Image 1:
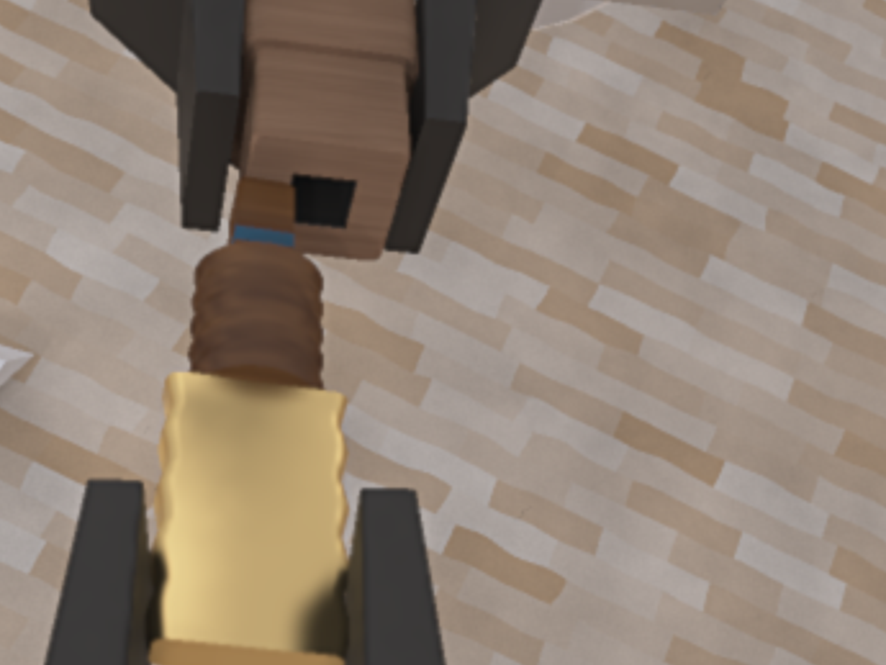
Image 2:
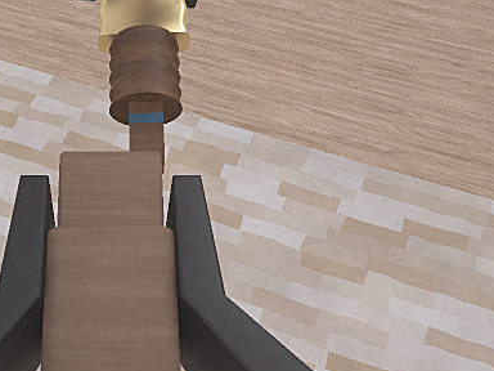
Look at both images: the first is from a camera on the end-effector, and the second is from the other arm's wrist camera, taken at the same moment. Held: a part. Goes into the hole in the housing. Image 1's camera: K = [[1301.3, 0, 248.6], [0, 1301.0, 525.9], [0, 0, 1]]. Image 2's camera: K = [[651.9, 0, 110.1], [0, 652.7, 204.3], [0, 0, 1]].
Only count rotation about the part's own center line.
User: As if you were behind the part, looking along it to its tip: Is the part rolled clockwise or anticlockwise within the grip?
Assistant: Clockwise
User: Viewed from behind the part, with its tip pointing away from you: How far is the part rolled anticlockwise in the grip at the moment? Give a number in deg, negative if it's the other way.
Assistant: -9
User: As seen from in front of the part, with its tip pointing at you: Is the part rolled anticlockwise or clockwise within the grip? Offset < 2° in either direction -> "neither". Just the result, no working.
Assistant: Anticlockwise
